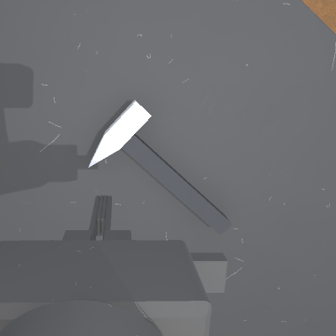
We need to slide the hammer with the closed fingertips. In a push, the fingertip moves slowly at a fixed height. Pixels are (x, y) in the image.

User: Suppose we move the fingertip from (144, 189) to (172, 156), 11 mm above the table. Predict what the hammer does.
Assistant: It slides, and turns counterclockwise by about 30° (seen from above).
